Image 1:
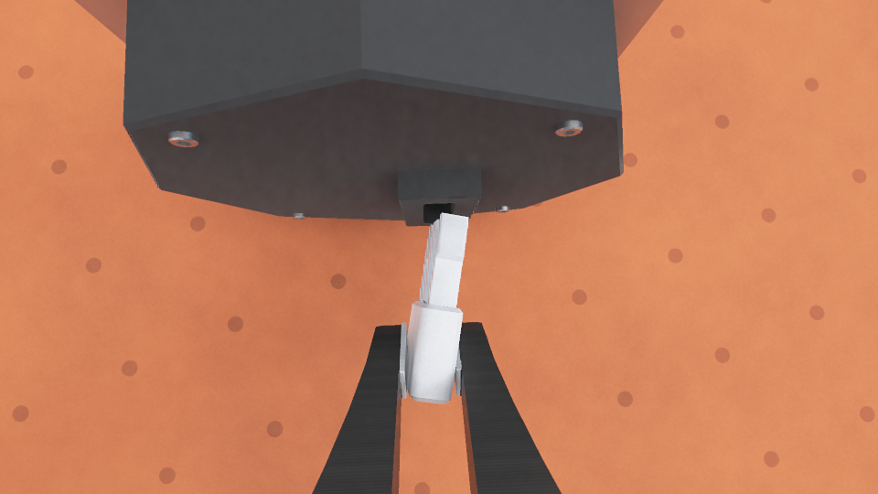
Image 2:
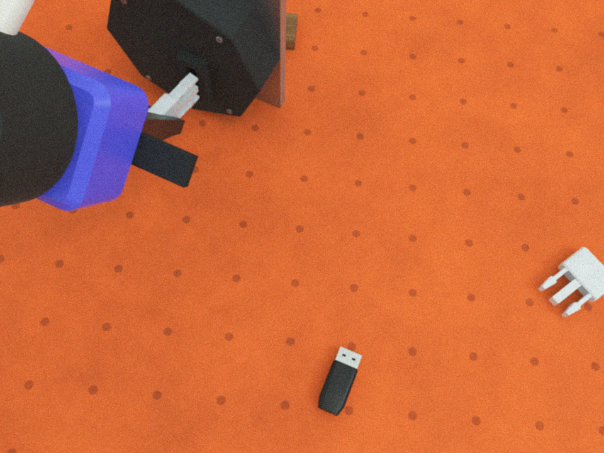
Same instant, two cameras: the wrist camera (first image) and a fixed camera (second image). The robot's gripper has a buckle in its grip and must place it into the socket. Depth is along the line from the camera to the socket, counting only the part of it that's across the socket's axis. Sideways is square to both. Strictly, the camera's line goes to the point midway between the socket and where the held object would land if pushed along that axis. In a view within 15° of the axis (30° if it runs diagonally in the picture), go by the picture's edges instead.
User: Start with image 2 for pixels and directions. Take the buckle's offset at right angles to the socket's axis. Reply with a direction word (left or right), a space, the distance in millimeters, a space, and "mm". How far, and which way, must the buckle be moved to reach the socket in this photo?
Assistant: left 2.5 mm
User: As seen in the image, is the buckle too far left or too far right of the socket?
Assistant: Too far right
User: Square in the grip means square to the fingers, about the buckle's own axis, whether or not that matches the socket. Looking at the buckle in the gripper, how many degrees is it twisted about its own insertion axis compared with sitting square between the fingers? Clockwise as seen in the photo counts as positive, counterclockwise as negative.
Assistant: 7°
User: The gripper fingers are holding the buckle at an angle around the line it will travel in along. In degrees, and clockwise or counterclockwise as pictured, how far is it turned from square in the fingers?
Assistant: 7 degrees, clockwise
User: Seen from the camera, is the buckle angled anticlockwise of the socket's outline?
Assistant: No
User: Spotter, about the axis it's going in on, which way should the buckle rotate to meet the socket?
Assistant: Counterclockwise
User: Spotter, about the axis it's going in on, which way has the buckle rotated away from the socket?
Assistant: Clockwise
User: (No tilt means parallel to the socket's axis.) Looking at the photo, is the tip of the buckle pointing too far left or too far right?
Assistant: It's pointing too far right.
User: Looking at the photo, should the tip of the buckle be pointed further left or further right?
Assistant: It should be pointed further left.
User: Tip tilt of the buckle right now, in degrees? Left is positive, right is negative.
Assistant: -9°
